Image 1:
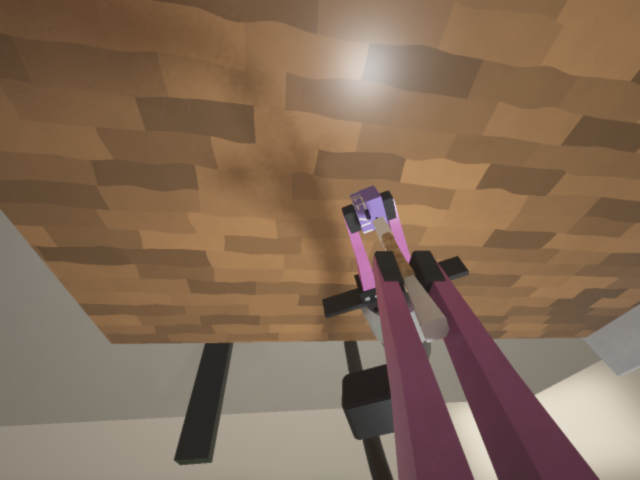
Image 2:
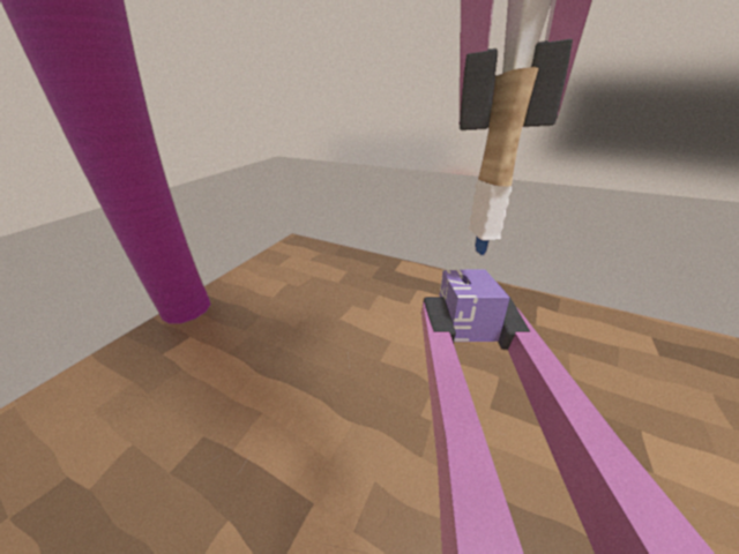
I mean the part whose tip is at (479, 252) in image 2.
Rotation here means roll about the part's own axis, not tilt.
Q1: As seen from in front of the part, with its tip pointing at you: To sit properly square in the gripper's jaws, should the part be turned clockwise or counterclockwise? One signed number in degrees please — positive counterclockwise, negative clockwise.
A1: +26.3
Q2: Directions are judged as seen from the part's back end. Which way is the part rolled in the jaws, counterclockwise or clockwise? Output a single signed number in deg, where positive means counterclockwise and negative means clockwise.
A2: +26.3
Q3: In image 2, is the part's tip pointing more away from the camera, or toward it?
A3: away
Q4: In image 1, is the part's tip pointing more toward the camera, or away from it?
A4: away
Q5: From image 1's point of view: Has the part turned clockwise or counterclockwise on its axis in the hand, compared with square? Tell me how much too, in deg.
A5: counterclockwise, 26.3°
